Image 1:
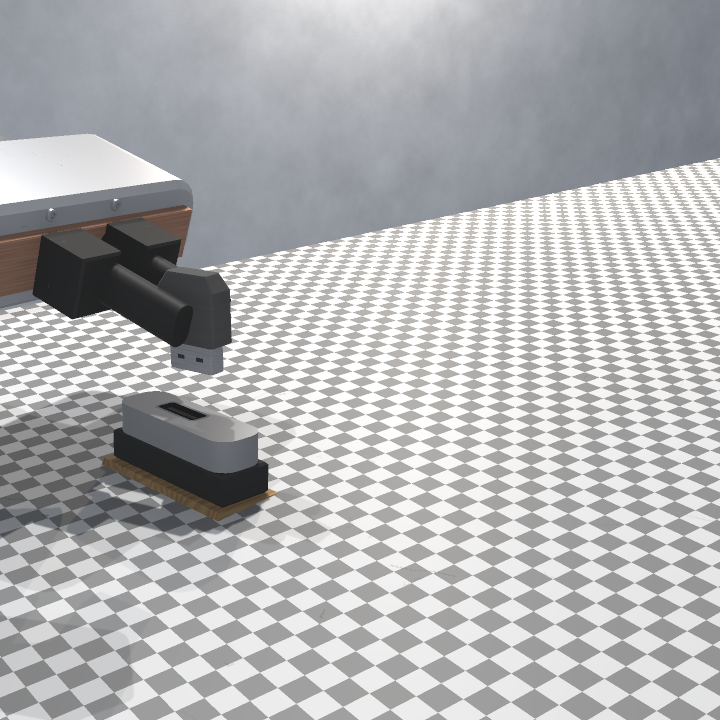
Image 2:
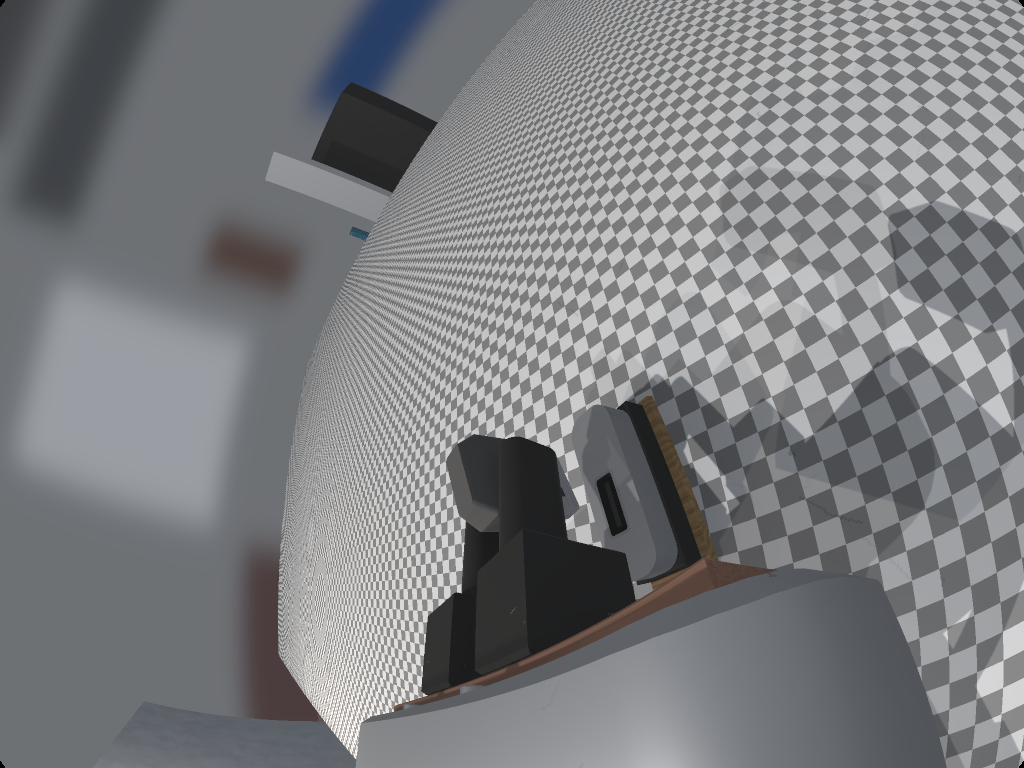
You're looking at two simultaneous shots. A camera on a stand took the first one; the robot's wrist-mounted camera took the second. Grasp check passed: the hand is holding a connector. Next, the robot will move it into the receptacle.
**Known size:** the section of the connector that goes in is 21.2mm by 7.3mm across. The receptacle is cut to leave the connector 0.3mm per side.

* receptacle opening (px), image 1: (182, 411)
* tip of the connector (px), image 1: (197, 368)
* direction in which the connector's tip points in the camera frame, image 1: [0.00, 0.96, 0.29]
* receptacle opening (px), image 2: (611, 504)
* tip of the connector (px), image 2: (562, 487)
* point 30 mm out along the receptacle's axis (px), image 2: (542, 502)
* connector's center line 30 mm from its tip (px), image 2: (483, 481)
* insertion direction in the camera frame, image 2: [0.84, 0.21, 0.50]
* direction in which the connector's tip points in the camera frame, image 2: [0.82, 0.20, 0.54]
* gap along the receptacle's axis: 18.5 mm
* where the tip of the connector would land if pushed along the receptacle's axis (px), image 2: (601, 489)
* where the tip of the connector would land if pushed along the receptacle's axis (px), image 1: (197, 414)
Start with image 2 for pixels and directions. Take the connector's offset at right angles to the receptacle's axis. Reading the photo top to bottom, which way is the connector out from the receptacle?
Toward the top
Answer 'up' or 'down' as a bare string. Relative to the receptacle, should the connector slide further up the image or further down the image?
down
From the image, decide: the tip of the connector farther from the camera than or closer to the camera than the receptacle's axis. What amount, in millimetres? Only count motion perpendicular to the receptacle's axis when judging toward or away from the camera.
farther, 5.0 mm
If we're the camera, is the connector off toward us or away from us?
away from us
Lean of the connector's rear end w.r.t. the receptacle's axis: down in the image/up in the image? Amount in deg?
down, 1 degree
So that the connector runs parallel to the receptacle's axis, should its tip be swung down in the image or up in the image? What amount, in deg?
down, 1 degree
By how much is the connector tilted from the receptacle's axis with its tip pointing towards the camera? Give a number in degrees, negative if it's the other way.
-2
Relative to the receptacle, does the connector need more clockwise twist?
Yes.
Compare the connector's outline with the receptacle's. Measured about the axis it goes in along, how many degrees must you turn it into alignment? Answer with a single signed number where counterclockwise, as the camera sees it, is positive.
-10 degrees
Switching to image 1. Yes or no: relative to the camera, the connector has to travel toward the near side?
No
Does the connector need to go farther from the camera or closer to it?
Farther from the camera, by 4.0 mm.
